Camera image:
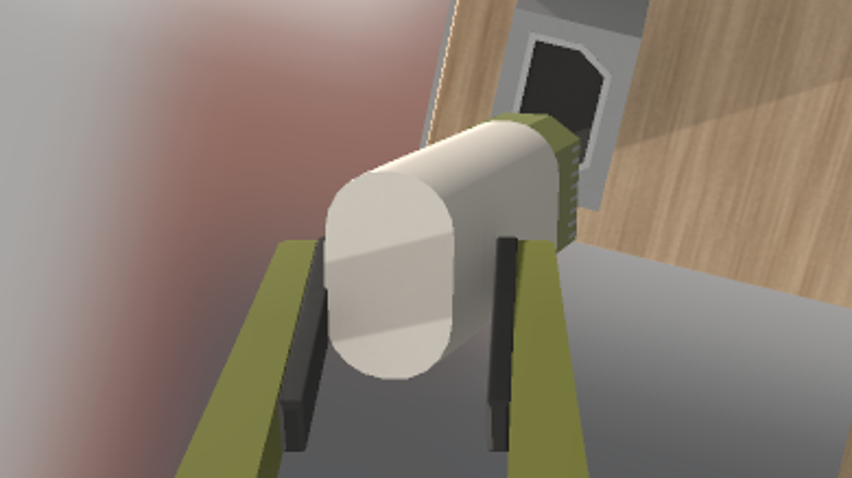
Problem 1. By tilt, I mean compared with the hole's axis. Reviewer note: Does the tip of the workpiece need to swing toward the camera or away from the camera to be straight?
The tip needs to swing 8° toward the camera.

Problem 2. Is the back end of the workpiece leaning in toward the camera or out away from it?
toward

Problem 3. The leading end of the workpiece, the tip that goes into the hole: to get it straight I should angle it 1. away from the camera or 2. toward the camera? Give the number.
2

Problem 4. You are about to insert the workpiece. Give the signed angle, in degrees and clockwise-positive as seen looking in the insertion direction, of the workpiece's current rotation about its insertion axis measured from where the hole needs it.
-12°

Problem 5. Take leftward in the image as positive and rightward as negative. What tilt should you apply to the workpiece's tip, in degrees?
12°

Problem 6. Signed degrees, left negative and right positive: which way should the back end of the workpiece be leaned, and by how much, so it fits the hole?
+12°

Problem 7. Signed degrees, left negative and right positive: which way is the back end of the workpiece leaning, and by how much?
-12°

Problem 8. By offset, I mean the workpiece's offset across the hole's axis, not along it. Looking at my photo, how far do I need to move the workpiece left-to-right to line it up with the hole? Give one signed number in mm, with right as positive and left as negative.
-1 mm

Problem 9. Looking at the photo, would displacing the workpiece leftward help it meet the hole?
Yes

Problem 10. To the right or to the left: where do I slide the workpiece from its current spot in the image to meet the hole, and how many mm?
To the left, 1 mm
